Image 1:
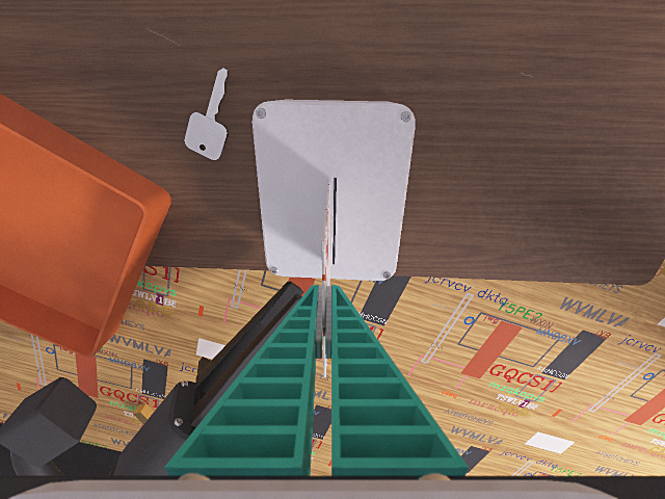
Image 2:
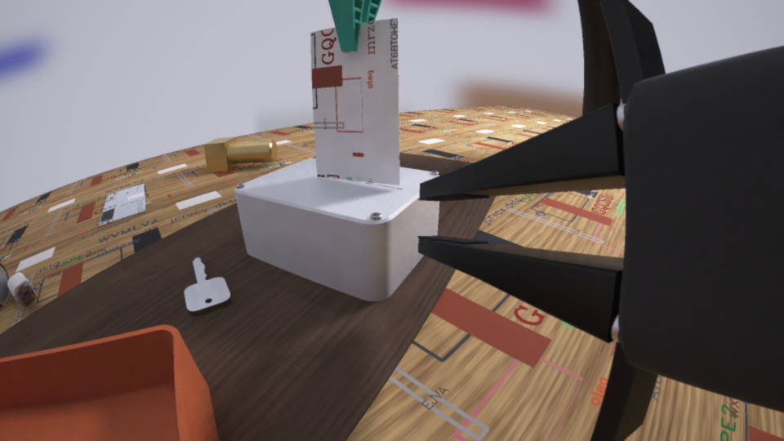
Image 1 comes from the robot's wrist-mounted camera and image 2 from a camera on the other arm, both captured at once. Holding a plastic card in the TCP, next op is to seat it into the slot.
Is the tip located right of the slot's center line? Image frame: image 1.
No

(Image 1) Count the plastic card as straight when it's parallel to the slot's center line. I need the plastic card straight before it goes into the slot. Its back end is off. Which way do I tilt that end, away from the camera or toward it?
Away from the camera.

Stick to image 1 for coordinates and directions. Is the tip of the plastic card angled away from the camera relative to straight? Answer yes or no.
yes

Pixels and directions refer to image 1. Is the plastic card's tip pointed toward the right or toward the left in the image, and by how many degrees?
Toward the left, 2°
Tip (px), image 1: (329,225)
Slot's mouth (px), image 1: (334,224)
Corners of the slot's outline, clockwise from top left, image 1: (333,179), (336,179), (334,263), (332,263)
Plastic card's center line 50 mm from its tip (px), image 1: (327,265)
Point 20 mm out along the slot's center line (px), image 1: (332,239)
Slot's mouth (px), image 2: (358,181)
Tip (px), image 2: (355,180)
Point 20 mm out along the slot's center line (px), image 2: (357,146)
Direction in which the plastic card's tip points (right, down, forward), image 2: [0.01, 0.93, 0.37]
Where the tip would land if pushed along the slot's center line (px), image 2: (355,182)
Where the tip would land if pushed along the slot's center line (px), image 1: (330,224)

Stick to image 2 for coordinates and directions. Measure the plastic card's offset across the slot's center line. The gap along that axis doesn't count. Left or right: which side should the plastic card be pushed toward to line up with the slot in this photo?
right
